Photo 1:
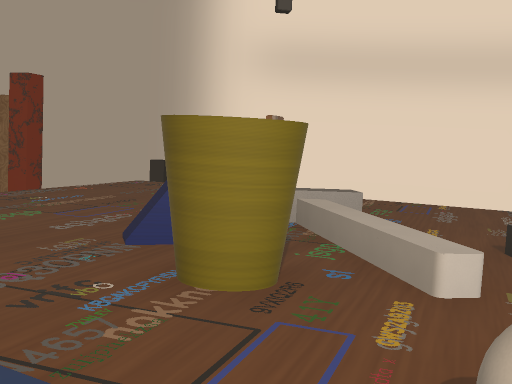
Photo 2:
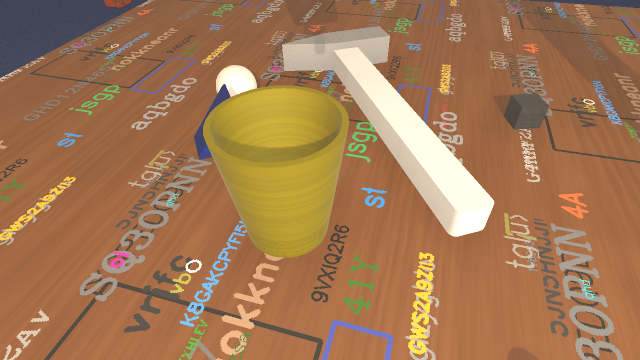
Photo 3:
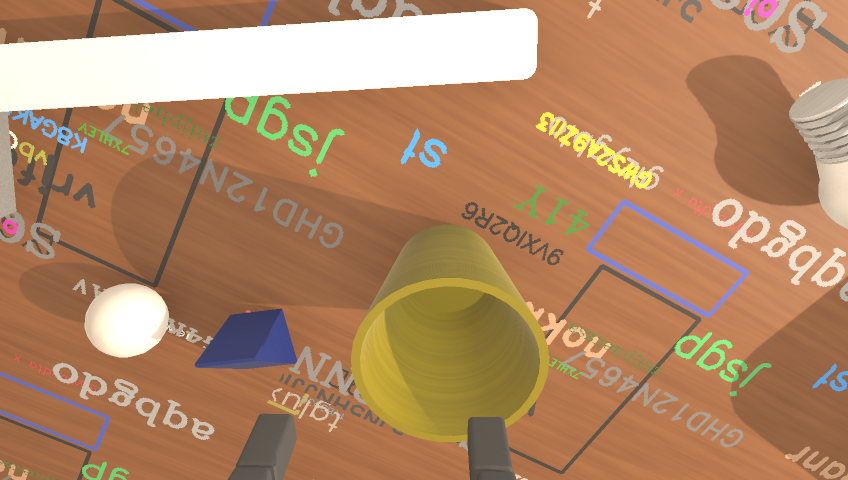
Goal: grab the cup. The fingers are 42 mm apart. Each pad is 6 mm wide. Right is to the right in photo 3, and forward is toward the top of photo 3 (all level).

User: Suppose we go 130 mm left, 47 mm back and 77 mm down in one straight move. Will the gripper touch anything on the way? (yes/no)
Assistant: no
